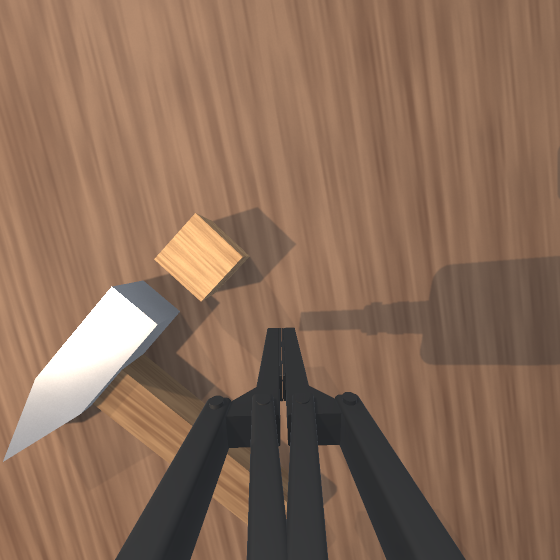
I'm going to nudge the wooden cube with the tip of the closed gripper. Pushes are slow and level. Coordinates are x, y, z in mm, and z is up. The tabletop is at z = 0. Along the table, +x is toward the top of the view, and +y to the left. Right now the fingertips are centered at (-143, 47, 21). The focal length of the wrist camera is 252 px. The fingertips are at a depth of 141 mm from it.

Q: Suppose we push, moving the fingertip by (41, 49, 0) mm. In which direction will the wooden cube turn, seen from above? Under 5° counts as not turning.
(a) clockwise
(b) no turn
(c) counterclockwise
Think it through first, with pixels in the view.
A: The push goes from (281, 337) to (191, 265).
In the view, it goes mostly left.
The center of mass is at (207, 257).
The push's line passes below the center of mass.
Pushing left, below the center of mass, turns it clockwise.
Answer: a

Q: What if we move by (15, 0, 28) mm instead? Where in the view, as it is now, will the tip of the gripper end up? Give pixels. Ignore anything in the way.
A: (281, 327)

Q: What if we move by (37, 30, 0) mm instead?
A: (227, 272)

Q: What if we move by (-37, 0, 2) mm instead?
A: (281, 401)
